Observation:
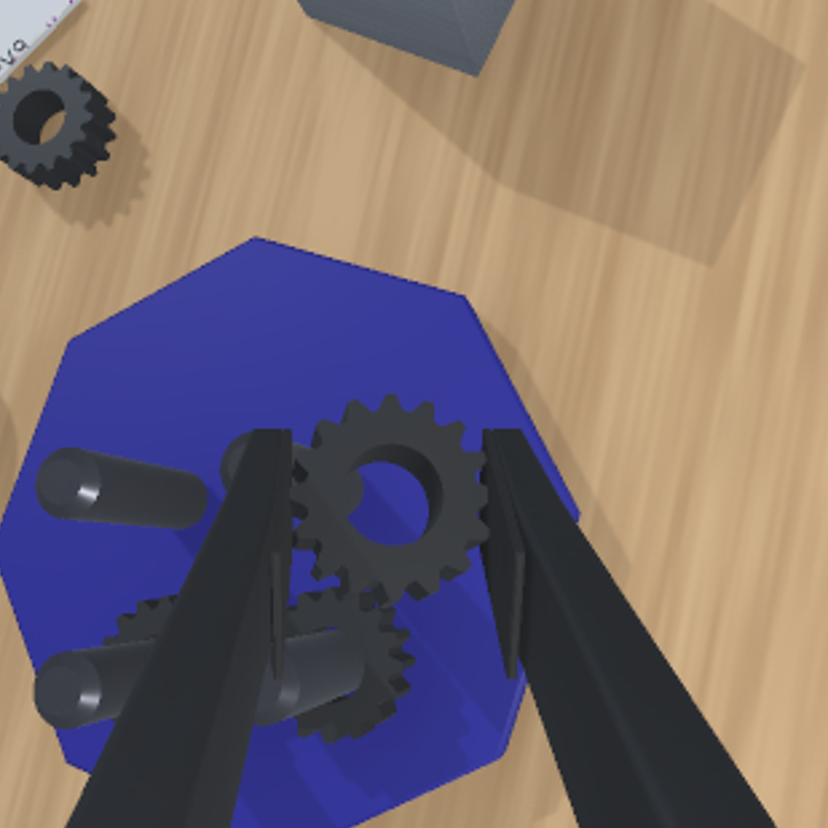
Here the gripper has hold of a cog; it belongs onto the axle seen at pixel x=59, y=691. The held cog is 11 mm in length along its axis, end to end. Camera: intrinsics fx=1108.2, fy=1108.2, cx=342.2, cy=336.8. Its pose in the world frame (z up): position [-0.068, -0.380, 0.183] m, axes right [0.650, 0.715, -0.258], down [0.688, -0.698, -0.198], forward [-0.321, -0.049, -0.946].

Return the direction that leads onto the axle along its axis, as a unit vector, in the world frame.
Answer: [0.00, 0.00, -1.00]

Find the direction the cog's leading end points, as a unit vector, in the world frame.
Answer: [-0.15, -0.32, -0.93]

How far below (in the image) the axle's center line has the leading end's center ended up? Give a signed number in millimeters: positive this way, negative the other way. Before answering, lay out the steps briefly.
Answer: Leading end at (381, 508), axle at (59, 691)
Gap along the axis ≈ 7.1 mm
Pushed straight on, it lands at (393, 511)
Its miss has a component of 152.1 px up in the image
Scale that way ≈ 7.29 px/mm
Offset = 152.1 / 7.29 = 20.9 mm
So: -20.9

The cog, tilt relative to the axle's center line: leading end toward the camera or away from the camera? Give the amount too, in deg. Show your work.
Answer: Leading end at (381, 508)
10 mm back along its center line: (391, 496)
If it were straight, that would be at (363, 504)
The difference has a component of 27.5 px toward the camera
At about 7.93 px/mm, that's 27.5 / 7.93 = 3.5 mm
Its tail end leans asin(3.5 / 10) = 20° that way, so its leading end points away from the camera
So: 20° away

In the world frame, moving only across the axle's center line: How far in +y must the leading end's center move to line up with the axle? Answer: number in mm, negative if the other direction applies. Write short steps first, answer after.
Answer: Move down in the image ≈ 20.9 mm, along [0.79, -0.61, 0.00]
Move away from the camera ≈ 51.3 mm, along [-0.61, -0.79, 0.00]
y: 20.9 × -0.61 + 51.3 × -0.79 = -53.3 mm
So: -53.3

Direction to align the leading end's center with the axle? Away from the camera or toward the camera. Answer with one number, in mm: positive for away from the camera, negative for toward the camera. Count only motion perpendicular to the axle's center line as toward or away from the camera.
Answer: 51.3

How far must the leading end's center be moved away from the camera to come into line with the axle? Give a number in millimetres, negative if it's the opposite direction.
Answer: 51.3
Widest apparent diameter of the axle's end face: 50 px
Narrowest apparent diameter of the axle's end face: 43 px
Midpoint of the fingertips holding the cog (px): (386, 483)
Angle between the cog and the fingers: 40°
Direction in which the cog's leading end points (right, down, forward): [-0.09, 0.30, 0.95]
